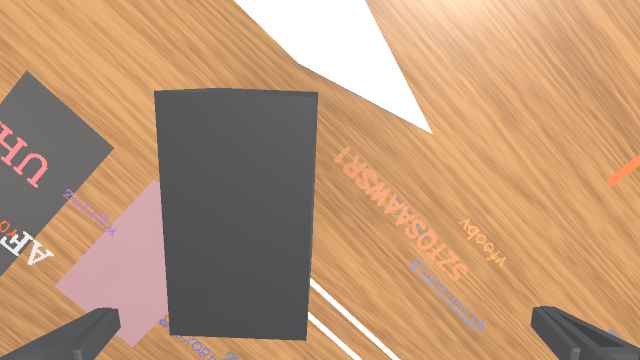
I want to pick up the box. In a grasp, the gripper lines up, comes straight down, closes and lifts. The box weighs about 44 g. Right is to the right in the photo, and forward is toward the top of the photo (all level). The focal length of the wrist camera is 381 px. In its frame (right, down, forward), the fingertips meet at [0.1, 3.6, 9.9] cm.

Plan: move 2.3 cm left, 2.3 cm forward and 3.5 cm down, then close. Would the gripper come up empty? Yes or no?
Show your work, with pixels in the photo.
Open fingertips: [96, 194] and [415, 192]
Their height above the table: 3.7 cm
Way in: clear.
The fingers overlap it by 2.4 cm from their tips.
Width at the pads: 4.0 cm
Once gripped, the pads press on it head-on.
Weight: about 44 g
Center of mass: [255, 194], 0.2 cm horizontally from the middle of where it's gripped
The pads can hold that.
Answer: No
